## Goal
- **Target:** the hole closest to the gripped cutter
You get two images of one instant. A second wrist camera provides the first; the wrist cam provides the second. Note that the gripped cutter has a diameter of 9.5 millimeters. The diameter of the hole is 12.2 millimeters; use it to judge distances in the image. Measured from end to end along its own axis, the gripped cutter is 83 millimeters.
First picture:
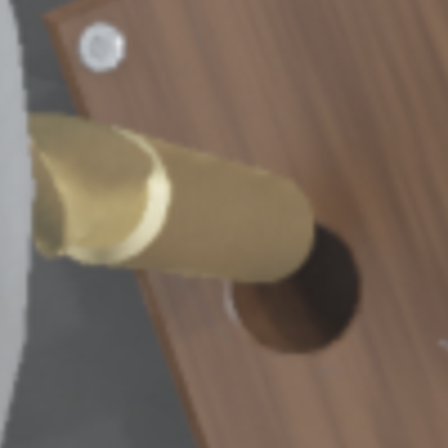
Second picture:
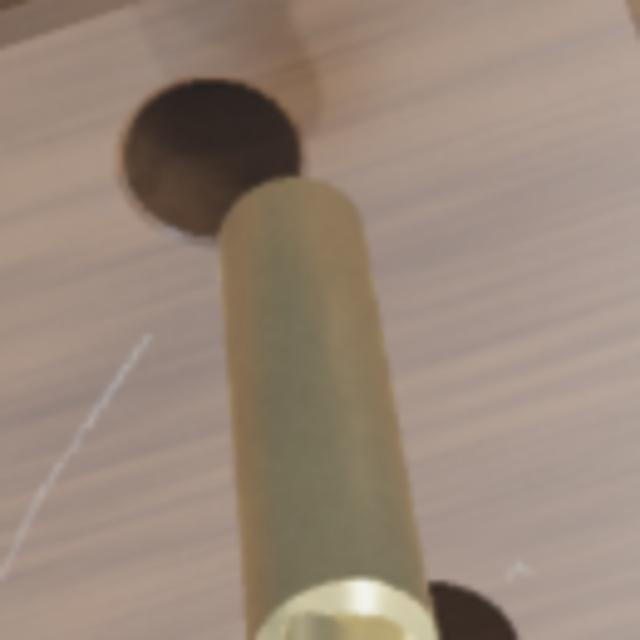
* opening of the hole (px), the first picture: [292, 287]
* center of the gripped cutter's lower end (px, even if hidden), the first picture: [264, 228]
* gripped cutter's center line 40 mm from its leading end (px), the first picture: [84, 191]
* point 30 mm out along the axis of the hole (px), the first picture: [167, 325]
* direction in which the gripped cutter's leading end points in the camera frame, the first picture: [0.25, 0.14, 0.96]
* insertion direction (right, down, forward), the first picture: [0.27, 0.00, 0.96]
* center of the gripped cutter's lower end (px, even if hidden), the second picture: [291, 233]
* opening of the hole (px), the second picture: [211, 162]
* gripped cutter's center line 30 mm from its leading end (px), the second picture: [332, 566]
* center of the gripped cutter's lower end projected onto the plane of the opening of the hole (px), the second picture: [298, 166]
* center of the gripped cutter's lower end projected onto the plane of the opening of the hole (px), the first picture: [294, 221]

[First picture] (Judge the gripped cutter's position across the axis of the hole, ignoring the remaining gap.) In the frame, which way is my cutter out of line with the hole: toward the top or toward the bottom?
top

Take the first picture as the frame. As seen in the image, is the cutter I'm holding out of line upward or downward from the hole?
upward

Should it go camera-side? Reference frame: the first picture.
No.

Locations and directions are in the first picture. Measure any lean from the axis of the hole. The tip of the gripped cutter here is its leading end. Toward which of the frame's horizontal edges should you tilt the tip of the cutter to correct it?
Toward the top edge

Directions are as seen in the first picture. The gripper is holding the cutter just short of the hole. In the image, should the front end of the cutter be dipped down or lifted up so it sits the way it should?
up

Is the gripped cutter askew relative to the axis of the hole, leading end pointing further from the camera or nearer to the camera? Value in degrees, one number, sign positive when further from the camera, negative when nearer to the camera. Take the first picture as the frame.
3.2

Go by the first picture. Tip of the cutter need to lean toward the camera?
Yes
